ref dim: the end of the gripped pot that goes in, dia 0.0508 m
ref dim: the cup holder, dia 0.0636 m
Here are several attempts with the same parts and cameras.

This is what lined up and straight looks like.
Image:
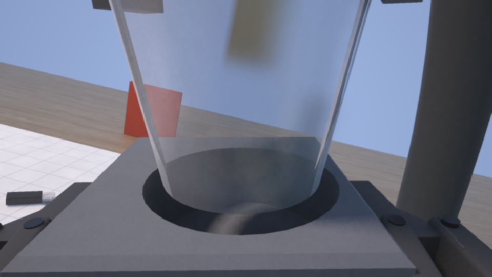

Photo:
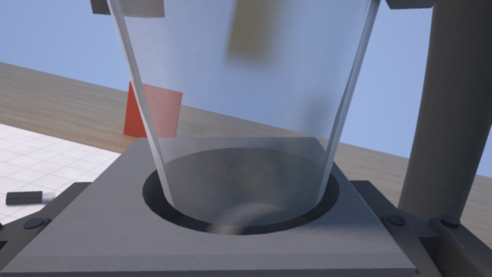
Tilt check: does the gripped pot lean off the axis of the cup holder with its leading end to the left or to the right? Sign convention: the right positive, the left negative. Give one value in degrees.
0.0

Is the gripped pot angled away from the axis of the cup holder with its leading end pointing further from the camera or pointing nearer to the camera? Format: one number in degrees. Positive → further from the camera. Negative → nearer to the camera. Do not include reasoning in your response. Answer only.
0.0

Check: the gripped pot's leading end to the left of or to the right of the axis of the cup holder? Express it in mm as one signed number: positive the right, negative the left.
0.9

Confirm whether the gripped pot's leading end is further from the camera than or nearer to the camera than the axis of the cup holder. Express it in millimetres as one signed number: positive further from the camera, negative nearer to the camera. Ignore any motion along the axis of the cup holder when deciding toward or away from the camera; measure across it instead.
-2.8

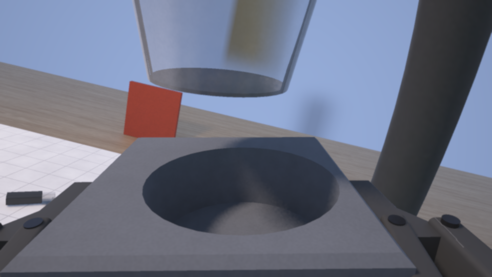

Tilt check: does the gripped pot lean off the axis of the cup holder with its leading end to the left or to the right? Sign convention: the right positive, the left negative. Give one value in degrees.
-5.0

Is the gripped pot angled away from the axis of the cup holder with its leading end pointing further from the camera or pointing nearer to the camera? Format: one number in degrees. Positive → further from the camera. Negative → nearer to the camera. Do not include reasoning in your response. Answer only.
2.9

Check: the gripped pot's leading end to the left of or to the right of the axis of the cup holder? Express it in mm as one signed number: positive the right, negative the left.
-7.2

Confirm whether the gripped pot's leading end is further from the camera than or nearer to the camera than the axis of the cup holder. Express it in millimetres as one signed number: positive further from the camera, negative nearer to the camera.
21.2

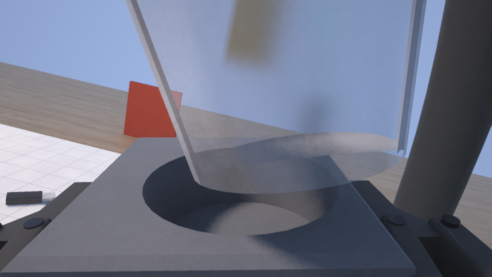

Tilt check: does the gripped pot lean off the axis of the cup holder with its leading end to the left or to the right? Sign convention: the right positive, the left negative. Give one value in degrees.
9.4

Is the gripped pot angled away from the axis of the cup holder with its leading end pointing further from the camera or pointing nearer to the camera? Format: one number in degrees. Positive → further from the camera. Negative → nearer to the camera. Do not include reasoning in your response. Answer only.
-7.3

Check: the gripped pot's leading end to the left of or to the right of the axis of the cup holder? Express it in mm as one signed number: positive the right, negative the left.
14.8

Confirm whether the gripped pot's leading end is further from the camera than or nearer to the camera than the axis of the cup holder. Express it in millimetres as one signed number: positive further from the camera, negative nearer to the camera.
-21.1

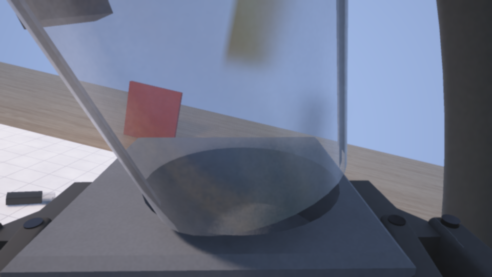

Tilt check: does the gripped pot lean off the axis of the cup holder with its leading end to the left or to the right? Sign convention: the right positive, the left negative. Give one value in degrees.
16.1

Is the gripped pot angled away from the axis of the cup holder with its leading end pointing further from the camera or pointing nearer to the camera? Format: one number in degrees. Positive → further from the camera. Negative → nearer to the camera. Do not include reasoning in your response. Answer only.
0.9

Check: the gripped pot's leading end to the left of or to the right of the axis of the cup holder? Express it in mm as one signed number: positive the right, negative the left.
2.5

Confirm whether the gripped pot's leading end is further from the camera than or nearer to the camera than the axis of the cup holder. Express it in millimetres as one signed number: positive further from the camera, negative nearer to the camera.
-18.3

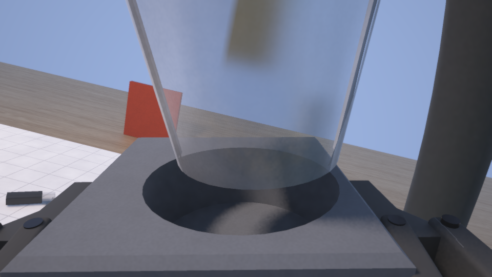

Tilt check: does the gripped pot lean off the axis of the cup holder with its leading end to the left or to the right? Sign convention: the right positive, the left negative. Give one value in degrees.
2.3

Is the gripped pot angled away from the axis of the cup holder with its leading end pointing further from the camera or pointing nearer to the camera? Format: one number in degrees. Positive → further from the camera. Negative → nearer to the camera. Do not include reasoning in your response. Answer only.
1.1

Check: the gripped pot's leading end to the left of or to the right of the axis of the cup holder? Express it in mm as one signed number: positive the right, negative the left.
5.1

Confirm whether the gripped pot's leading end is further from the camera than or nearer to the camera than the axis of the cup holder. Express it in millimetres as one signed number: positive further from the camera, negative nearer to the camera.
-0.4

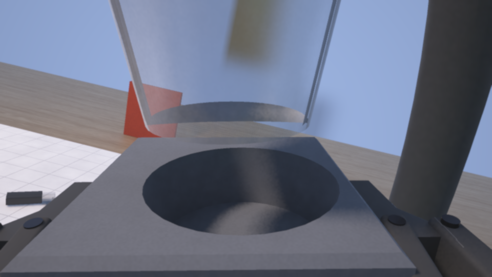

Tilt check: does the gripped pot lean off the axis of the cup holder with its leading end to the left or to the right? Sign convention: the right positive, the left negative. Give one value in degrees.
0.0

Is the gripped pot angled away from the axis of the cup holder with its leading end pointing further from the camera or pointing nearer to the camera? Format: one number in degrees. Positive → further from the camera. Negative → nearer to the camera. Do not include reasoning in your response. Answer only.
0.0

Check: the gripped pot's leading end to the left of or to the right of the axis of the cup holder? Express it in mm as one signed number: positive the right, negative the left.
-4.0

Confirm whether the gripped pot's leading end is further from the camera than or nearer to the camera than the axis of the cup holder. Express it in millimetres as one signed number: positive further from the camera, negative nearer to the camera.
0.9

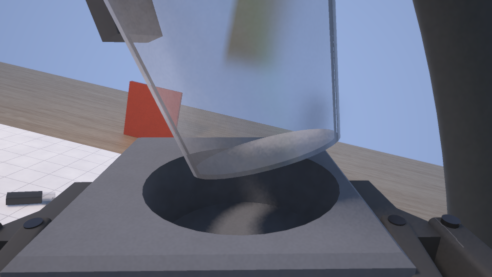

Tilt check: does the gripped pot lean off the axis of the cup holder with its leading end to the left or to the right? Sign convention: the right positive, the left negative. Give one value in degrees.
15.4

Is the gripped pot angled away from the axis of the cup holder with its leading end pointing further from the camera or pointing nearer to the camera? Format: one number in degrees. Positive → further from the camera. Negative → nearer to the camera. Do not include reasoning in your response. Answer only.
-8.8

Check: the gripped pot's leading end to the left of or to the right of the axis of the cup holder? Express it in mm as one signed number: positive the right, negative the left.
7.9

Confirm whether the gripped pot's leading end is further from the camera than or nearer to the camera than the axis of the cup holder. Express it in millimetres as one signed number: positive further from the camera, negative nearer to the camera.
5.1
